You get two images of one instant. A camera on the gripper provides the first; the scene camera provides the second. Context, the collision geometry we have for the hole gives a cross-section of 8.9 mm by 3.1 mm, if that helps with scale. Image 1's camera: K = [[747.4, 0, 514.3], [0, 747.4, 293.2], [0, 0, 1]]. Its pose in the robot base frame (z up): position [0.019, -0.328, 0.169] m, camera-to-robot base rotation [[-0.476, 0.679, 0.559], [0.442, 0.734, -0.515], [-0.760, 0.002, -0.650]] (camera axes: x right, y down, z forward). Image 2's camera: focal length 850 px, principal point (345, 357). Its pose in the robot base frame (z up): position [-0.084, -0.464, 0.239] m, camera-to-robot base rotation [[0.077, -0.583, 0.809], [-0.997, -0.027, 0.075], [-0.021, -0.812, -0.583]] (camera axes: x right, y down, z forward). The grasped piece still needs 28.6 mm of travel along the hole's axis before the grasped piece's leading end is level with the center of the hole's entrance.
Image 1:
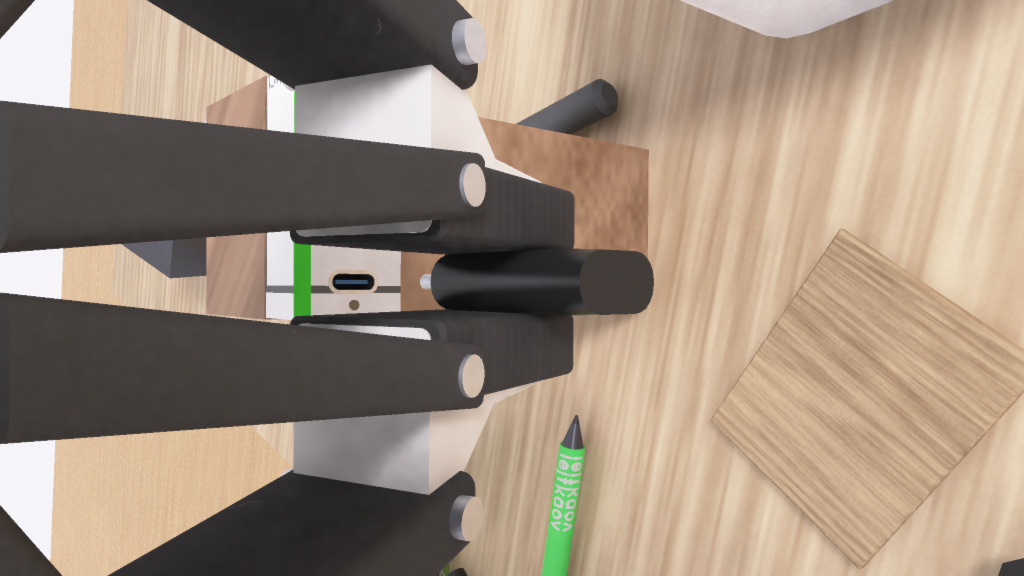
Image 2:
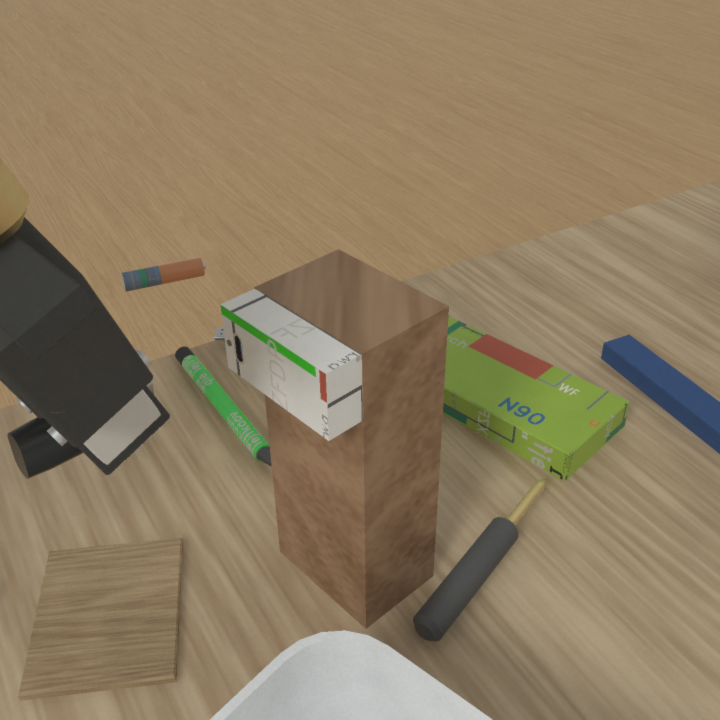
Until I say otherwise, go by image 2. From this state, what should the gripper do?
It's lined up and straight, so push it straight in.

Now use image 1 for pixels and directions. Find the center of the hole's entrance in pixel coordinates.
(353, 282)

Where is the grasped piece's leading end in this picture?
(441, 282)

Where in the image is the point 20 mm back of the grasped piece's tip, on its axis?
(523, 282)

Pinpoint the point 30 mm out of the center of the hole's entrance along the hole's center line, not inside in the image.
(446, 282)

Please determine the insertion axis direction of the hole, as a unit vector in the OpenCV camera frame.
[-0.65, -0.01, 0.76]

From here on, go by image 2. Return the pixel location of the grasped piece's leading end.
(152, 391)

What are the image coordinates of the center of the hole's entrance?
(238, 348)

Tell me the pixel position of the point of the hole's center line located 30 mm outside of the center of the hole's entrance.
(147, 393)

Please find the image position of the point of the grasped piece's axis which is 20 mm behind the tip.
(83, 424)

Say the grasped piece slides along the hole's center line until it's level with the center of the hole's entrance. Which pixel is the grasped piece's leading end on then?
(238, 348)

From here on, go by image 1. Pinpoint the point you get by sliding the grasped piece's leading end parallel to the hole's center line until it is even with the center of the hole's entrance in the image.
(353, 282)

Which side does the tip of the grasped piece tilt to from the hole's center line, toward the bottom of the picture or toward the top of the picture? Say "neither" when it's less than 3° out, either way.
neither
